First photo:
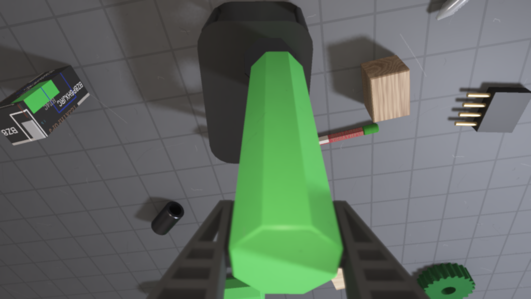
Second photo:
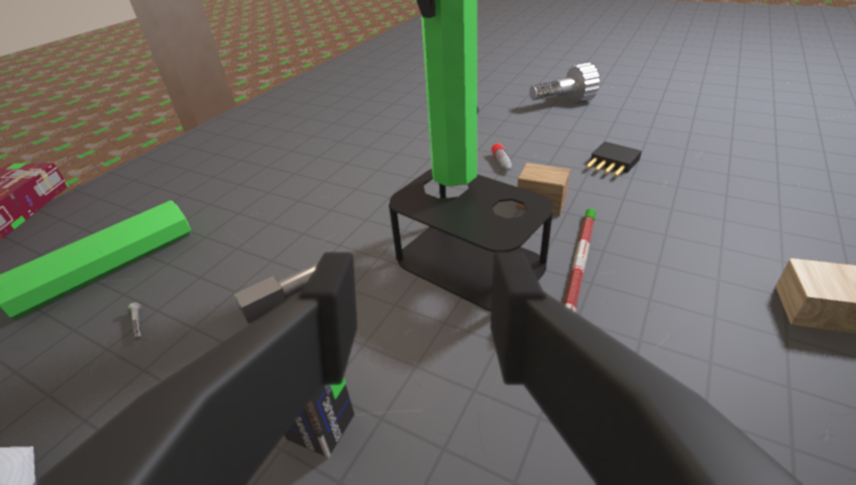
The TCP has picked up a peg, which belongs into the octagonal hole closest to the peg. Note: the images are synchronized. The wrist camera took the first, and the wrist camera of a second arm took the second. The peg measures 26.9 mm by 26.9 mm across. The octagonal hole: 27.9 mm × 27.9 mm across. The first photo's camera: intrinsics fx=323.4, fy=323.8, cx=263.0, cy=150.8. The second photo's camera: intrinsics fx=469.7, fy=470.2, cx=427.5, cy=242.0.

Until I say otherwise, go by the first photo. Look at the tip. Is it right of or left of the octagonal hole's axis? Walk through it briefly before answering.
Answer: Tip at [276, 76], octagonal hole at [269, 63]
Gap along the axis ≈ 7.3 mm
Pushed straight in, it lands at [276, 70]
Its miss has a component of 6.4 px right
Scale that way ≈ 1.81 px/mm
Offset = 6.4 / 1.81 = 3.5 mm
Answer: Right
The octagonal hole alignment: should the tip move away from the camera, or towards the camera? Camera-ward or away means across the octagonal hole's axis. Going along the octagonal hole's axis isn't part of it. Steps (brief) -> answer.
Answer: The first photo: tip at [276, 76], octagonal hole at [269, 63]
The second photo: tip at [454, 175], octagonal hole at [446, 185]
Let g be the gap along the axis, d the offset away from the first photo's camera, and s the offset to the right in the first photo
s ≈ 3.5 mm
In the first photo it looks 6.4 mm out along the axis: 0.35 g + 0.94 d - 0.03 s = 6.4
In the second photo it looks 6.4 mm out along the axis: 0.85 g - 0.31 d + 0.42 s = 6.4
Solving: g = 7.3 mm, d = 4.2 mm
Answer: Towards
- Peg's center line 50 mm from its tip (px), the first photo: [278, 124]
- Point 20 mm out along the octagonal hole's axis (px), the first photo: [269, 78]
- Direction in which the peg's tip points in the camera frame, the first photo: [0.02, -0.59, 0.81]
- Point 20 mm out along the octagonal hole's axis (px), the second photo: [444, 158]
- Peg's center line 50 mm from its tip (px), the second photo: [451, 98]
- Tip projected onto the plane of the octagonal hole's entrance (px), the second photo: [454, 185]
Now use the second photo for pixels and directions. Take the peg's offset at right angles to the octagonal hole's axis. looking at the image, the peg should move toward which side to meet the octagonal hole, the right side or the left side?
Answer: the left side
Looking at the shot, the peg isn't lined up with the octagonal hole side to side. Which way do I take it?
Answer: Left
